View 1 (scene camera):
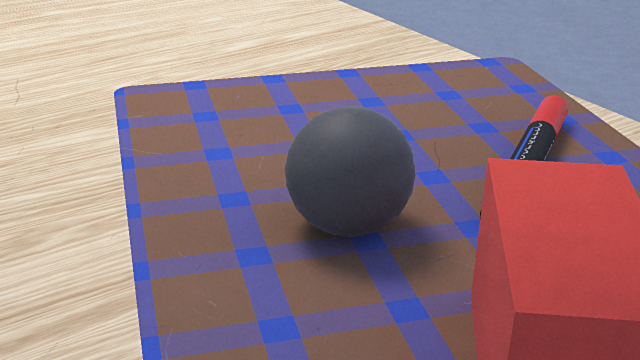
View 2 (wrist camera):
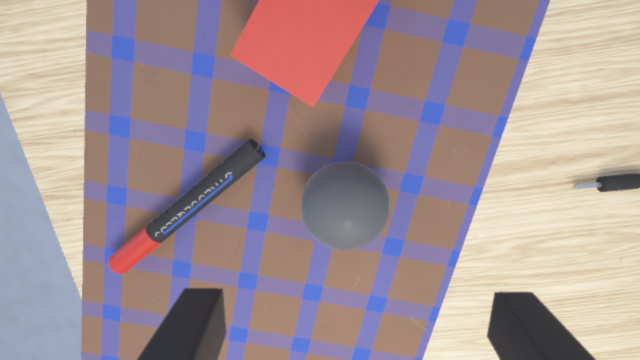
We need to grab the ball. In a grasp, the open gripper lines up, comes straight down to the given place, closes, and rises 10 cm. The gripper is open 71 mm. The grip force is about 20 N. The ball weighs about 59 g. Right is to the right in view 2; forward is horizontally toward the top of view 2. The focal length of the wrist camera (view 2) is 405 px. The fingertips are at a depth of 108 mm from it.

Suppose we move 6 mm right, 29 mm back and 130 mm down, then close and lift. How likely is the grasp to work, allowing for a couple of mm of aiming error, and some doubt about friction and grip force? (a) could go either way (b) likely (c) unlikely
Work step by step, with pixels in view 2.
Open fingertips: [288, 214] and [407, 215]
Their height above the table: 49 mm
Way in: clear.
The fingers overlap it by 8 mm from their tips.
They meet a corner or a slope.
That's too steep for friction to hold.
Answer: c
